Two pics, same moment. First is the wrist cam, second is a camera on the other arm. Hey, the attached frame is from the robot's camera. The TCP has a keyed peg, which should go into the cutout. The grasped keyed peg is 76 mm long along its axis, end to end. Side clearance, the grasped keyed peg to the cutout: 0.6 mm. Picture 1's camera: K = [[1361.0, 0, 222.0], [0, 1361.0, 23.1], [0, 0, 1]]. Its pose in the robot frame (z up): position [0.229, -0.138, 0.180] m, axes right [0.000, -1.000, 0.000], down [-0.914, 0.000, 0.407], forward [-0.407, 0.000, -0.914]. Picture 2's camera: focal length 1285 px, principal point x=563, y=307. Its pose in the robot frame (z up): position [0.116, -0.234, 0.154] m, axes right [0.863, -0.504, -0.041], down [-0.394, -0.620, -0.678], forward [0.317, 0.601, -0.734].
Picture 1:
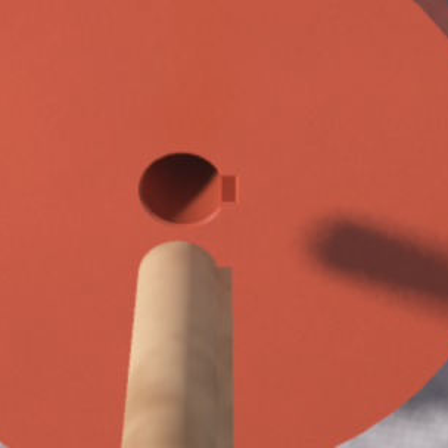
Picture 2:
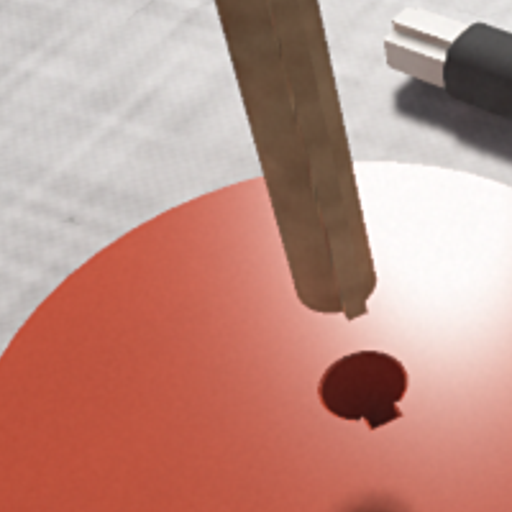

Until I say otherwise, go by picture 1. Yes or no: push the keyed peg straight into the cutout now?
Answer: Yes. It's lined up and straight, so push it straight in.
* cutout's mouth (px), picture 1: x=182, y=190
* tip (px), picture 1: x=178, y=275
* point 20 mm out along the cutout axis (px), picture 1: x=178, y=283
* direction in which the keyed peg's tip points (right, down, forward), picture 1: [0.00, -0.41, 0.91]
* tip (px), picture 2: x=336, y=283
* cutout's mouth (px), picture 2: x=363, y=385
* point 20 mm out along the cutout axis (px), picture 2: x=335, y=270
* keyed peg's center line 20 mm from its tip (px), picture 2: x=302, y=145
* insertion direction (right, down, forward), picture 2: [0.04, 0.68, 0.73]
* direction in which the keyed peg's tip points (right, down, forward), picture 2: [0.04, 0.68, 0.73]
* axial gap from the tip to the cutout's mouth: 18.0 mm
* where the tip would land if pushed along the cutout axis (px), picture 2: x=361, y=385
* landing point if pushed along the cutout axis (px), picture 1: x=183, y=192
